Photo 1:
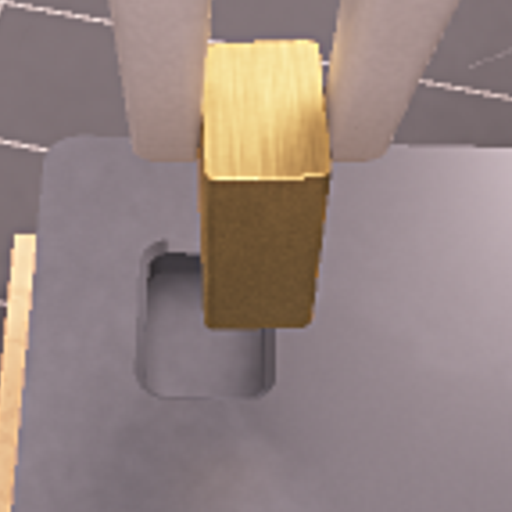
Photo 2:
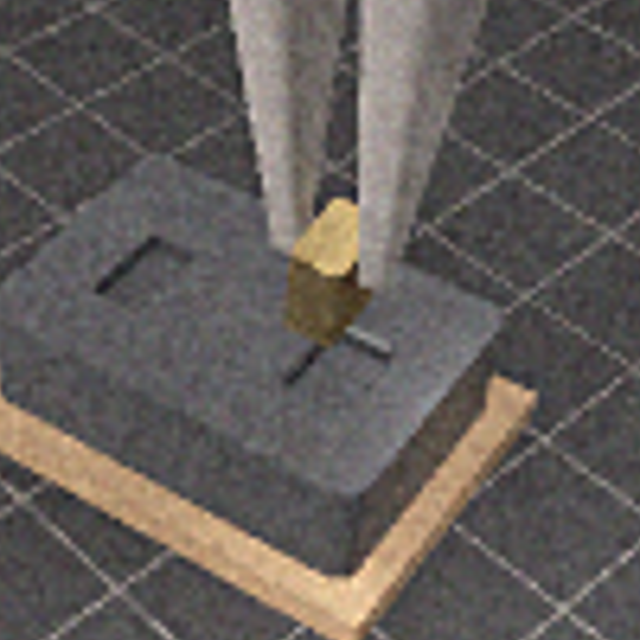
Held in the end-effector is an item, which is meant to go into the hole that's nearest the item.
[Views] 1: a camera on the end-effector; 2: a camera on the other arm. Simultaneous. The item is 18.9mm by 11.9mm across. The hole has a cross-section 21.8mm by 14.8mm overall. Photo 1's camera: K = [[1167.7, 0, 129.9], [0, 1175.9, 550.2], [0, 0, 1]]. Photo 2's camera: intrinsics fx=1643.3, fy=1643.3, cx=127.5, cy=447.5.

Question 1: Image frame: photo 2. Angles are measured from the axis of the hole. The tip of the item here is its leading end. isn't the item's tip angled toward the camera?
no
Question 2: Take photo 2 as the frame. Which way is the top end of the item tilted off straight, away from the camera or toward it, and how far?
Toward the camera, 4 degrees
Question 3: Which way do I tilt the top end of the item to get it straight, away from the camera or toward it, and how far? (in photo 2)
Away from the camera, 4 degrees
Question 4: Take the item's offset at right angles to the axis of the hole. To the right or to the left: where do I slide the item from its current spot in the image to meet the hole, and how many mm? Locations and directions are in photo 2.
To the right, 3.3 mm
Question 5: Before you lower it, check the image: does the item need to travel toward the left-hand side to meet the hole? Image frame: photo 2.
No
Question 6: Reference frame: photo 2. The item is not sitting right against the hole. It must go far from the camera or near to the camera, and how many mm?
Near to the camera, by 4.0 mm.
